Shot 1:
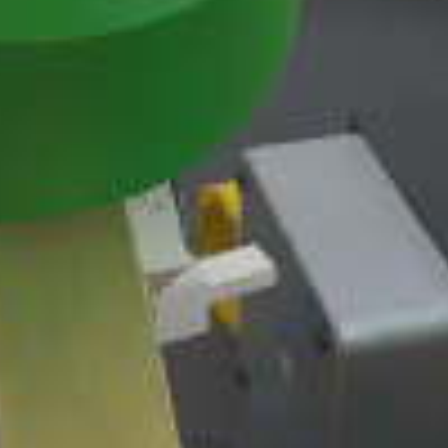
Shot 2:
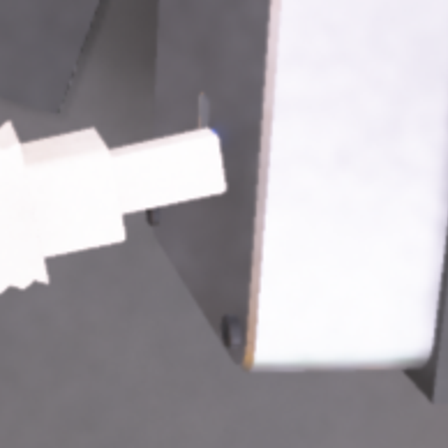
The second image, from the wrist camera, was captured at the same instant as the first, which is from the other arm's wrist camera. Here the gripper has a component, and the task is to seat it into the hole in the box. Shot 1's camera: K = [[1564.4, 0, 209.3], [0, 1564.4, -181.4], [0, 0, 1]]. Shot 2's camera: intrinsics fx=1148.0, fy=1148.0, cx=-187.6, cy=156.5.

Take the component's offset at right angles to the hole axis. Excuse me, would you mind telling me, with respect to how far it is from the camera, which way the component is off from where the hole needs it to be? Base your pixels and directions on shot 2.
Too near the camera

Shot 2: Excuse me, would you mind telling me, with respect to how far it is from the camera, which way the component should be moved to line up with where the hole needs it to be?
Farther from the camera

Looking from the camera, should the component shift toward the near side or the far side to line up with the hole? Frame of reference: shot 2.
Far side

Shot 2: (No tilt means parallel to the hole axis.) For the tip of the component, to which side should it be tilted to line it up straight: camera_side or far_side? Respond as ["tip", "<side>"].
["tip", "far_side"]

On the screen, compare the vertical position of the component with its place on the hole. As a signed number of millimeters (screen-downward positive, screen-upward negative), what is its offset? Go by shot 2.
+4.6 mm

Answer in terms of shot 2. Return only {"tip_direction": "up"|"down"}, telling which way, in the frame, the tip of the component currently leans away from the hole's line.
{"tip_direction": "up"}

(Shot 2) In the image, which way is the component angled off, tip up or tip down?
Tip up
